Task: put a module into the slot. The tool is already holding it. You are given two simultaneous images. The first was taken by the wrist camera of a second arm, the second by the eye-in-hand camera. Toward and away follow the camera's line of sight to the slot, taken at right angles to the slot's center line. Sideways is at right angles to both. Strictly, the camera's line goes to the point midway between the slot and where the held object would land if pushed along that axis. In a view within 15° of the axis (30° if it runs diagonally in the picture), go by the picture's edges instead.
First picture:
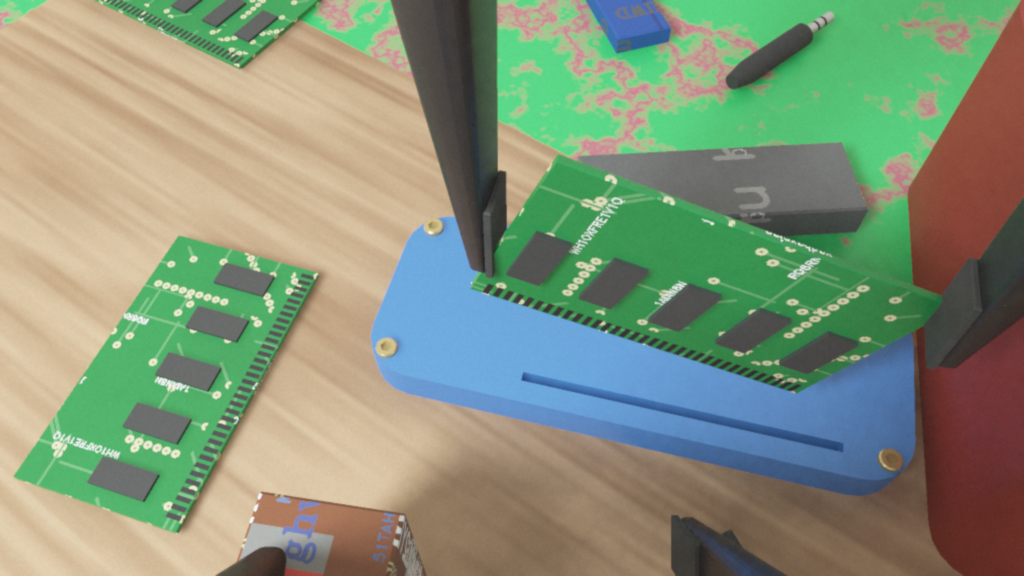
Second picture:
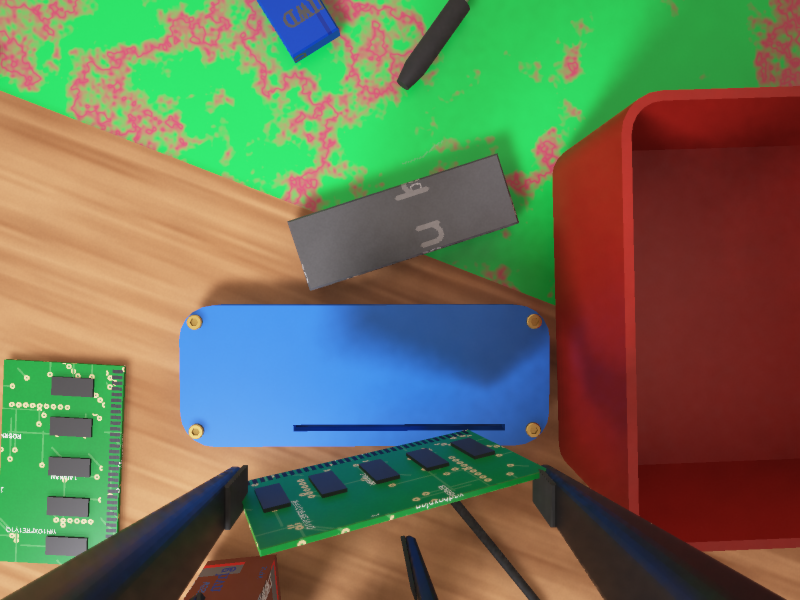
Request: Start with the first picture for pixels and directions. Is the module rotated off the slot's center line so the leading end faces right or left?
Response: left
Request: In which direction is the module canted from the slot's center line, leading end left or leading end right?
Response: left
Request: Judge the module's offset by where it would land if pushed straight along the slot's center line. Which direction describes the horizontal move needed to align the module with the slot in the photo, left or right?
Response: Right
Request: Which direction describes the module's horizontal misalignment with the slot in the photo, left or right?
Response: Left
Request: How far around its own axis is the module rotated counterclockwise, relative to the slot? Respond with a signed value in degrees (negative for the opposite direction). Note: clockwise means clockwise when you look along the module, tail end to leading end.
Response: 6
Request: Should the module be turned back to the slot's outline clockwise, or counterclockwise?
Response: clockwise
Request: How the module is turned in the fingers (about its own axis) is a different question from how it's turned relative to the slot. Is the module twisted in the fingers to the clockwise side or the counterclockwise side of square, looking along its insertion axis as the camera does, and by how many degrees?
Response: the counterclockwise side, 6 degrees
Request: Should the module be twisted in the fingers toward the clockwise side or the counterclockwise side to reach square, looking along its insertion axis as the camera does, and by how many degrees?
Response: the clockwise side, 6 degrees
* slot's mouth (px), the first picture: [678, 410]
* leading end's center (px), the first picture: [641, 340]
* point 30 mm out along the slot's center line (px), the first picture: [703, 343]
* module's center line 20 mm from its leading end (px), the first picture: [695, 296]
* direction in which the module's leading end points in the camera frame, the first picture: [-0.34, 0.44, 0.83]
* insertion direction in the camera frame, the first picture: [0.01, 0.56, 0.83]
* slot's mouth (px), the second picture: [399, 427]
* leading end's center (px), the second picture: [360, 456]
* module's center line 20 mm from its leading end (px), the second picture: [385, 478]
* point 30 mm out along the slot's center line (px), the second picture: [400, 454]
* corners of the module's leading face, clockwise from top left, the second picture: [240, 481], [463, 430], [464, 435], [241, 487]
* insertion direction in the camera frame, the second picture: [-0.02, -0.04, 1.00]
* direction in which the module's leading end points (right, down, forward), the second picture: [-0.38, -0.04, 0.92]
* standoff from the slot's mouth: 28 mm
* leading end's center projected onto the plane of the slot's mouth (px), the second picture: [364, 431]
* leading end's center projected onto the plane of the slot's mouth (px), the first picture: [625, 404]
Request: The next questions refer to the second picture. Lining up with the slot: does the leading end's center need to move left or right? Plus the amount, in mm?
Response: 12 mm right
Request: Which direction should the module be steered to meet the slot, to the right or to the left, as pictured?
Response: It should be steered to the right.
